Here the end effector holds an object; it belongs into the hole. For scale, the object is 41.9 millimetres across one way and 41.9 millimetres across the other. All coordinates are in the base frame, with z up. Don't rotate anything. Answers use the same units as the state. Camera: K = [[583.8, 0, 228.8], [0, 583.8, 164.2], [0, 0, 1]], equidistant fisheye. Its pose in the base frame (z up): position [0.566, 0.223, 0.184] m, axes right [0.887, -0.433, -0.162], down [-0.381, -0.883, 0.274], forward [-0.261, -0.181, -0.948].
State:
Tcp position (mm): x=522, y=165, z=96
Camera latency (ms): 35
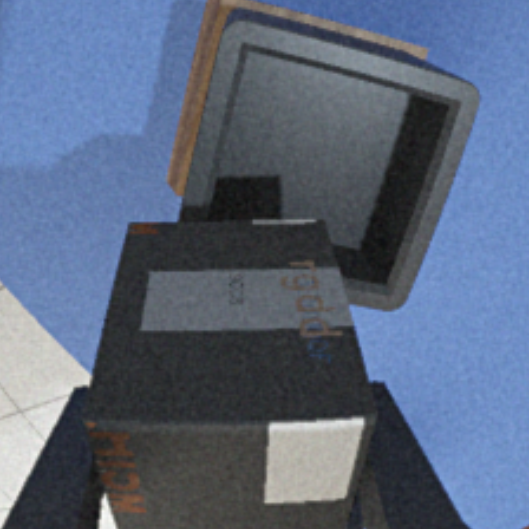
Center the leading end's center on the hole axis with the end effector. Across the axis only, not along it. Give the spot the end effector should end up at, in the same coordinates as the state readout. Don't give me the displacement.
x=553, y=179, z=94
